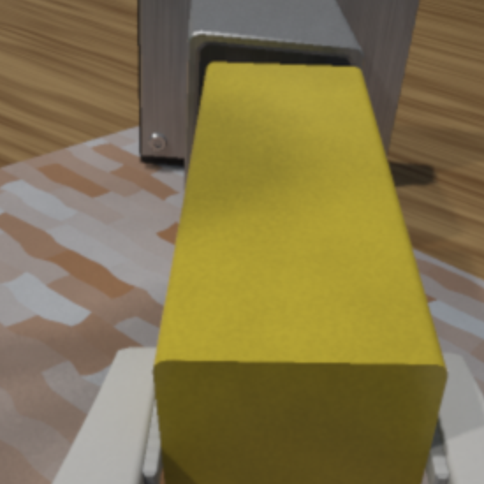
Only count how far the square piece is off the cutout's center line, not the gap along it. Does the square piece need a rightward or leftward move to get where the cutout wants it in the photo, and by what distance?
Leftward, 2 mm
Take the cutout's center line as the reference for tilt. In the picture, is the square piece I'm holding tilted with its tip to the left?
No
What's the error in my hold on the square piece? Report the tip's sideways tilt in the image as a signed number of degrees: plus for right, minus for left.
3°
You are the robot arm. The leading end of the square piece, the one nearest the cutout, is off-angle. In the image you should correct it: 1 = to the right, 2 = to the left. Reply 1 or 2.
2
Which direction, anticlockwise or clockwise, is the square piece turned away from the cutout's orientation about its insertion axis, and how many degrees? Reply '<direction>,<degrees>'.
anticlockwise,4
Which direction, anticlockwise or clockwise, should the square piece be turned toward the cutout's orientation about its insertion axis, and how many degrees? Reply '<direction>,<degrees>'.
clockwise,4
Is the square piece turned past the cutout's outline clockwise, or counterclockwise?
counterclockwise
